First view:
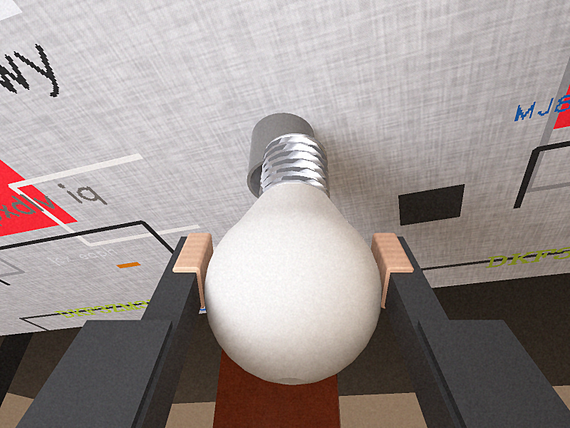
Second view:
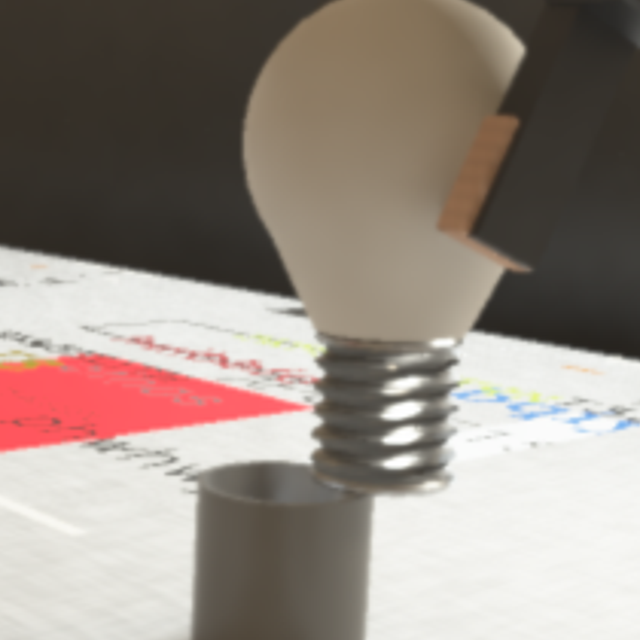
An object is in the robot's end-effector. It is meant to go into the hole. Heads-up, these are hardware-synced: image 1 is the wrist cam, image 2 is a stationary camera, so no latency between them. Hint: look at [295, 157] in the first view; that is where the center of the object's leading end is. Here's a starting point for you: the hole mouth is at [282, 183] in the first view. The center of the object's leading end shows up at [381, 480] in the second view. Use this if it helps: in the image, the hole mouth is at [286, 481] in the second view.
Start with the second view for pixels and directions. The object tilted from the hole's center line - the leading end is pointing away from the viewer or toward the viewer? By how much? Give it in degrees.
0.9° toward

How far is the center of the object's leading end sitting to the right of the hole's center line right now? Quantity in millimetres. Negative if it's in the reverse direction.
16.3

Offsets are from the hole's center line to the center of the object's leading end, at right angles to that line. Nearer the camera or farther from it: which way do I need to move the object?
Nearer the camera.

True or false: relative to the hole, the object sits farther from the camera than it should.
True

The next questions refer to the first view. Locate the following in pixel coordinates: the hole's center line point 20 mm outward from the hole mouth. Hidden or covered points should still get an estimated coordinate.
[281, 220]

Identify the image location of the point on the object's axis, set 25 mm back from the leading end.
[294, 205]

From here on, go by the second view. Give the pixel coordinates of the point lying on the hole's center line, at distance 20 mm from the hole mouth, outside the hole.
[292, 366]

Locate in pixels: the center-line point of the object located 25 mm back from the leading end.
[389, 337]

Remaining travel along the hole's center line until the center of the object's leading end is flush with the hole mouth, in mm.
0.4 mm

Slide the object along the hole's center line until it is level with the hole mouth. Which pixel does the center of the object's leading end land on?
[381, 482]

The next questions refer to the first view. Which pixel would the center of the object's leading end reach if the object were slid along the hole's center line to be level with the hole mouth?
[295, 156]
